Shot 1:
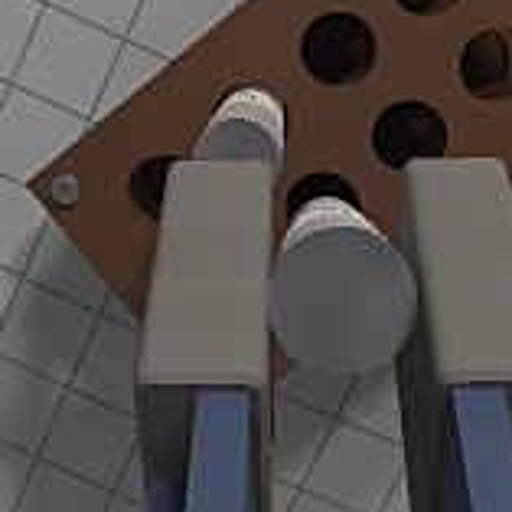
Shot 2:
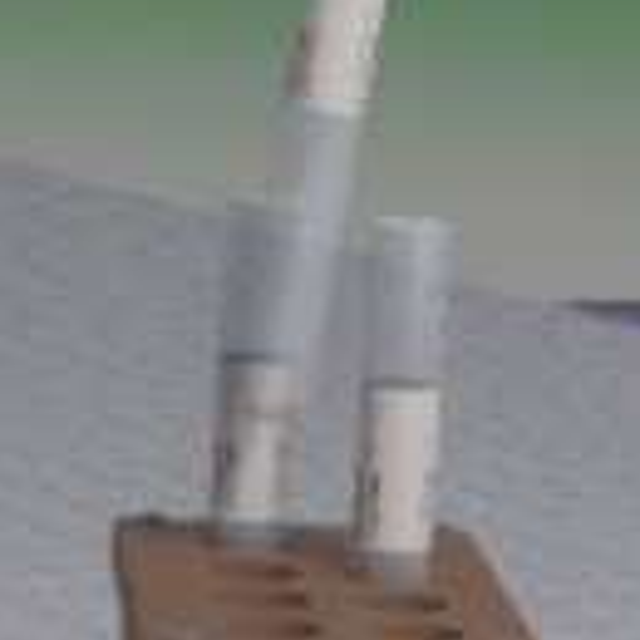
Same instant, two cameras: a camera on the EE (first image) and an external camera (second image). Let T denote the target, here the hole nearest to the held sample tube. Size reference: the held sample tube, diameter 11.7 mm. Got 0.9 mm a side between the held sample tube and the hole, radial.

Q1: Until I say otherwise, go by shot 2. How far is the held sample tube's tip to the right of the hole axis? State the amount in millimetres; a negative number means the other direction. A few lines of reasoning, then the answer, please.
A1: Tip at [263, 421], hole at [255, 571]
Gap along the axis ≈ 22.7 mm
Pushed straight in, it lands at [255, 571]
Its miss has a component of 0.1 px to the left
Scale that way ≈ 6.75 px/mm
Offset = 0.1 / 6.75 = 0.0 mm
=> 0.0

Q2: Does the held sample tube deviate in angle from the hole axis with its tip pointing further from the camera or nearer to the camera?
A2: Further

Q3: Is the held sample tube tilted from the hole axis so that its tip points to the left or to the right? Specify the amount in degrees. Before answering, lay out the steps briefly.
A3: Tip at [263, 421]
50 mm back along its center line: [325, 94]
If it were straight, that would be at [283, 86]
The difference has a component of 42.2 px to the right
At about 6.85 px/mm, that's 42.2 / 6.85 = 6.2 mm
Its tail end leans asin(6.2 / 50) = 7° that way, so its tip points to the left
=> Left, 7 degrees
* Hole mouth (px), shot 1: [322, 209]
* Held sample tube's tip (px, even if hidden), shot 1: [326, 233]
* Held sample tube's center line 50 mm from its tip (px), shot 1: [332, 257]
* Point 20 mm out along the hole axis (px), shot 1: [325, 230]
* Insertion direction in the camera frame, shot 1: [0.00, -0.05, 1.00]
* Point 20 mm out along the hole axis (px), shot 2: [262, 439]
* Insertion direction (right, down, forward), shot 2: [-0.07, 0.99, 0.14]
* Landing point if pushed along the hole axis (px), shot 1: [322, 209]

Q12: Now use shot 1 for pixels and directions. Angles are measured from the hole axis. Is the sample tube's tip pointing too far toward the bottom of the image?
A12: Yes
